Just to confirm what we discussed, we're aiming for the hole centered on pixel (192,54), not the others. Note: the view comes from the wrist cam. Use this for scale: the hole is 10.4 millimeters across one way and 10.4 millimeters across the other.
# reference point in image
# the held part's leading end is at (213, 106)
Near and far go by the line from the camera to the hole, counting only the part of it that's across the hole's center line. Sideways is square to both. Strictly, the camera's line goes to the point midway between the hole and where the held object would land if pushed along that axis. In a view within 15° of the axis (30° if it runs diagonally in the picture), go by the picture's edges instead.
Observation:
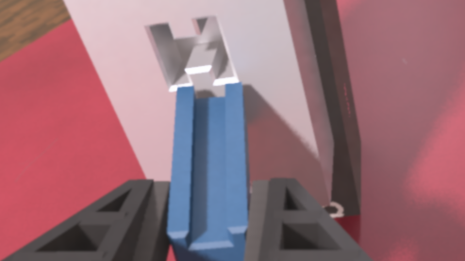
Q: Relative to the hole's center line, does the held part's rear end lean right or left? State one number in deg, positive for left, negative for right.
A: -11

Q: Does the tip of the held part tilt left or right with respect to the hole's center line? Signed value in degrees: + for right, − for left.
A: -11

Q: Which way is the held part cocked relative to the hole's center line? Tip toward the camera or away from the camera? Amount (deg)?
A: 2 deg toward

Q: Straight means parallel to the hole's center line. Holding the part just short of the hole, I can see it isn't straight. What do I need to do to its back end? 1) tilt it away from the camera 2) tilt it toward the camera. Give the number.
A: 2

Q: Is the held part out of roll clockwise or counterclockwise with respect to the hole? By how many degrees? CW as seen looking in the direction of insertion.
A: 10 deg clockwise

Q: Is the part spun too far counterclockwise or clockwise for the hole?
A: Clockwise

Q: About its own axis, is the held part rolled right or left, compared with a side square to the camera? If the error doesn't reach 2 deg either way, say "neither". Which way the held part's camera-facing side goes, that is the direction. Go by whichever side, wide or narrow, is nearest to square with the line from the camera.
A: Left

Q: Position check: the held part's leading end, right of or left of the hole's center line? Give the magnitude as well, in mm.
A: 6 mm right

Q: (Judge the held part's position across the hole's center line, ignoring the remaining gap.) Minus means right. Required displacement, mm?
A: 6 mm

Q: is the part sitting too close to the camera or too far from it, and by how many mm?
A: too far from the camera, 7 mm

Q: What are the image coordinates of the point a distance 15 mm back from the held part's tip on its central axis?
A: (213, 174)

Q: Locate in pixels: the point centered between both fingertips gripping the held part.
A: (214, 195)

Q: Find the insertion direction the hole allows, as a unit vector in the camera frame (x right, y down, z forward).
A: [0.06, -0.67, 0.74]

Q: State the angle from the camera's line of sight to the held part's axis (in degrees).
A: 40

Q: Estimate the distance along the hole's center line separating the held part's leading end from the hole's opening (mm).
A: 1

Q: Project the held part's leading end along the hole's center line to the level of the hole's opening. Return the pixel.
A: (214, 102)
